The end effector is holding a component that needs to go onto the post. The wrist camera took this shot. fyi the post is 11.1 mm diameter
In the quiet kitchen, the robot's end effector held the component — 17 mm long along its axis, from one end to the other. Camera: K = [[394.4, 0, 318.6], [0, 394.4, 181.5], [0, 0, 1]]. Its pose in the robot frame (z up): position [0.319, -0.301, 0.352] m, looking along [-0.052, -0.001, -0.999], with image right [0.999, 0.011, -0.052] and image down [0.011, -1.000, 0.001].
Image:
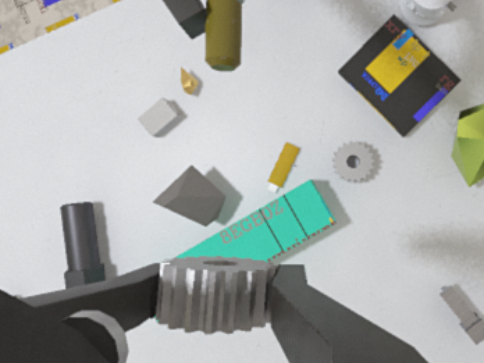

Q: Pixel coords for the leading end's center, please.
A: [221, 263]
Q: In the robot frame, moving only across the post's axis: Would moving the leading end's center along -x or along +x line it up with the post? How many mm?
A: 0.8 mm +x
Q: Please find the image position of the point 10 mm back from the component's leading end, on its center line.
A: [218, 295]
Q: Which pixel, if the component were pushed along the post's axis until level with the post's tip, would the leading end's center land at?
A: [224, 72]
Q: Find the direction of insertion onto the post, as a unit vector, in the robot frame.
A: [0.00, 1.00, -0.03]
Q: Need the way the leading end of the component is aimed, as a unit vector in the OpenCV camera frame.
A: [0.07, -0.99, 0.08]
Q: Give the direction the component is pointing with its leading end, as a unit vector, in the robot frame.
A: [0.05, 1.00, -0.08]
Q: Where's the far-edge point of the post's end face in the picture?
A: [223, 71]
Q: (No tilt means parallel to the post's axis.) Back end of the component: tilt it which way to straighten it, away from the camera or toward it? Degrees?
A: Away from the camera, 2.1°
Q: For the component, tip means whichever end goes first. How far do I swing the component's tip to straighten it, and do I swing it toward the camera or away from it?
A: 2.1°, toward the camera
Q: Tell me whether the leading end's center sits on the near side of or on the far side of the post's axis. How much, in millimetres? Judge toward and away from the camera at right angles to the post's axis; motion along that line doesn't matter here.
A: 4.5 mm to the far side
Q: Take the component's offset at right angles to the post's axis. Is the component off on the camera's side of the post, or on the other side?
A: the other side
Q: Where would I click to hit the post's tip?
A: [223, 68]
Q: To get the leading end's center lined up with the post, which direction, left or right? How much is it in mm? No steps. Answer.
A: 0.6 mm left
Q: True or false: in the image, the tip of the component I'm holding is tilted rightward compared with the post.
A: True
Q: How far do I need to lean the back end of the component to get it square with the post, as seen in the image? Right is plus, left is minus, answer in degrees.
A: 3.6°
